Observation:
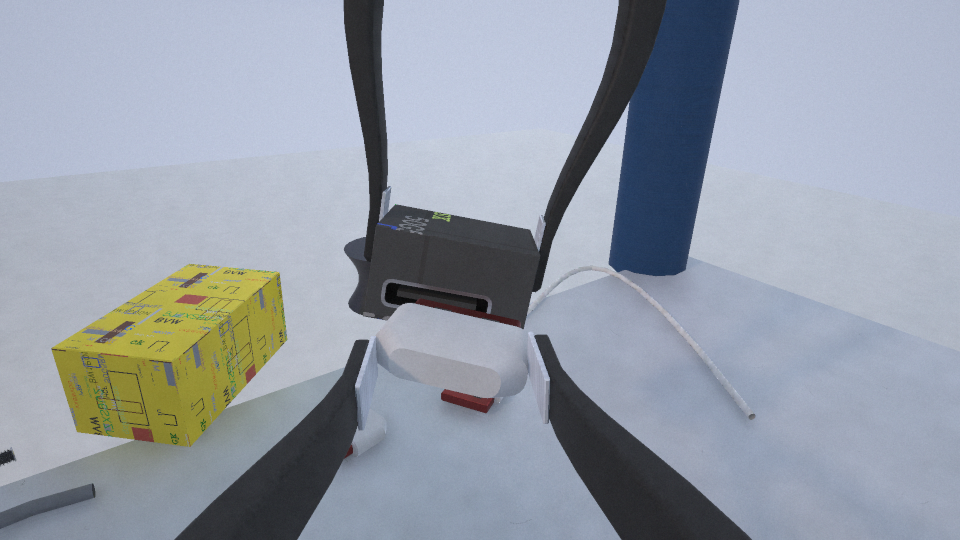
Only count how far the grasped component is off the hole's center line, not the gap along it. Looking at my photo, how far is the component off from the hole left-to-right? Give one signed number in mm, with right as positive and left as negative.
+9.6 mm

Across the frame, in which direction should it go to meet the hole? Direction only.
left

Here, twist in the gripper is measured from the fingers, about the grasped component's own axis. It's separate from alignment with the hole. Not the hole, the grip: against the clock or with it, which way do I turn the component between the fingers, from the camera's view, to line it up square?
against

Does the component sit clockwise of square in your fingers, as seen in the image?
Yes

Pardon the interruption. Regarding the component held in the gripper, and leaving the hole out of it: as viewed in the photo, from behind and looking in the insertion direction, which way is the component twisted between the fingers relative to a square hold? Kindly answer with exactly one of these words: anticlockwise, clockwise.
clockwise

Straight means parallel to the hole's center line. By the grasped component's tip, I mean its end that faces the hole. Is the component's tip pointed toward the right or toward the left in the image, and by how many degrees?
Toward the right, 7°

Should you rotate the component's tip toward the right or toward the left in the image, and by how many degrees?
Toward the left, 7°
